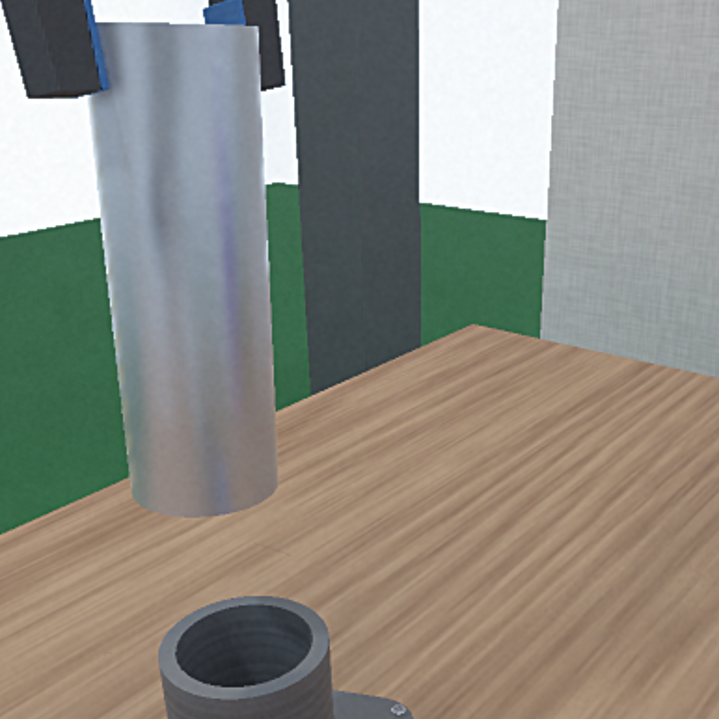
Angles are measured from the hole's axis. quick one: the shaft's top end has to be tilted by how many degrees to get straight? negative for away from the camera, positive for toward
+2°
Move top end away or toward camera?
toward
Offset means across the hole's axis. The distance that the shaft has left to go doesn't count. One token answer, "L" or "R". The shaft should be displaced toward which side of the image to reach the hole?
R
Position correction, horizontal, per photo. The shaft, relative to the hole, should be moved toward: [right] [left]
Right
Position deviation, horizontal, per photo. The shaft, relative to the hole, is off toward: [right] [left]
Left
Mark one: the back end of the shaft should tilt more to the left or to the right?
left
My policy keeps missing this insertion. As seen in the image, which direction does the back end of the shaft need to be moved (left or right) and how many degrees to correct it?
Left, 2 degrees
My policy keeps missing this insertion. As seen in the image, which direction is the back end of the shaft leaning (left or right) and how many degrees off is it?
Right, 2 degrees
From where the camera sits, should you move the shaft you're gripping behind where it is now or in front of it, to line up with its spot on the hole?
In front
